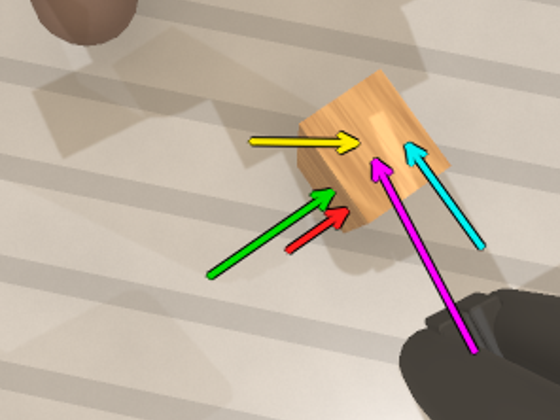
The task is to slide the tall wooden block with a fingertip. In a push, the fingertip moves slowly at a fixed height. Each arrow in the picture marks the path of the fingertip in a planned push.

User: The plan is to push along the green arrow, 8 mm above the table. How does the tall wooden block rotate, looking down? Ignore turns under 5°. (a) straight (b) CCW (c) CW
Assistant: a
